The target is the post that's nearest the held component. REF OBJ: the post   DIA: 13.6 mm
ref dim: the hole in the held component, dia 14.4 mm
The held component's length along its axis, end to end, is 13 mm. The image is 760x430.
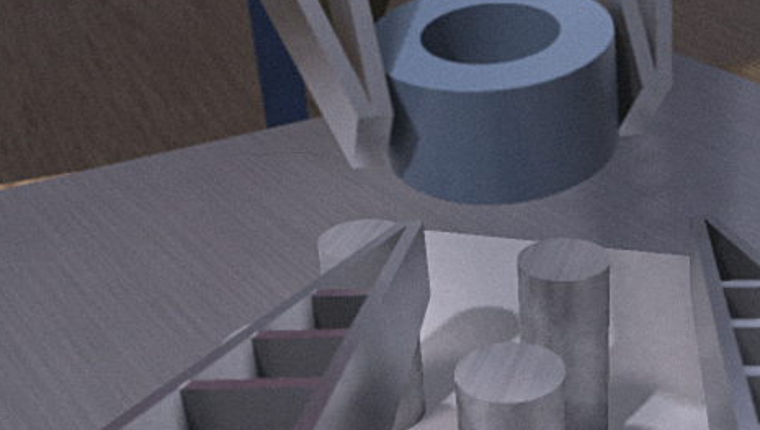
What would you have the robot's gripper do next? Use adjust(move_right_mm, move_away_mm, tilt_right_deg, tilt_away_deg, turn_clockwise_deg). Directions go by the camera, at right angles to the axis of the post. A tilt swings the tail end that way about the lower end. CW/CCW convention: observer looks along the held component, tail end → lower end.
adjust(-0.3, -0.7, 4, 8, 0)
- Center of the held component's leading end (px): (504, 142)
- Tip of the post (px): (510, 371)
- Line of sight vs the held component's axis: 60°
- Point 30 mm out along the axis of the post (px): (501, 142)
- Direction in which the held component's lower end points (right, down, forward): [0.02, 0.77, 0.64]
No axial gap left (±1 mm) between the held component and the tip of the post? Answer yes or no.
No
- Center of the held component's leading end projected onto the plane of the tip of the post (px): (512, 367)
